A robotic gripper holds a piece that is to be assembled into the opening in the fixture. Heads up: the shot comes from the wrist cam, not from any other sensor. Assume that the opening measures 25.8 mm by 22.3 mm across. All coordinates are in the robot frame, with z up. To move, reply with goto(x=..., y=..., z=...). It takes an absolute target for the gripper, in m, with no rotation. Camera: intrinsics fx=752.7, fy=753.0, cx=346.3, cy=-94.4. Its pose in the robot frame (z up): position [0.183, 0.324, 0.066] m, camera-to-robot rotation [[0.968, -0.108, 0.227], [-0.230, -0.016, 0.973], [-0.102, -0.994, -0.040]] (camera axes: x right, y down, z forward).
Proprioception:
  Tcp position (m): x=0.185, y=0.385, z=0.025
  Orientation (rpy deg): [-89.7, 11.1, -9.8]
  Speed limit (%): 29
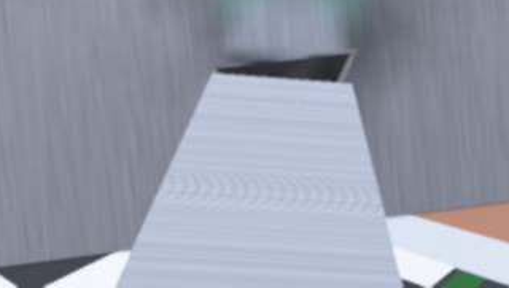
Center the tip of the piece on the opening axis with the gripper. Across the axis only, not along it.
goto(x=0.186, y=0.385, z=0.025)
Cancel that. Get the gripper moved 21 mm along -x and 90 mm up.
goto(x=0.164, y=0.385, z=0.115)
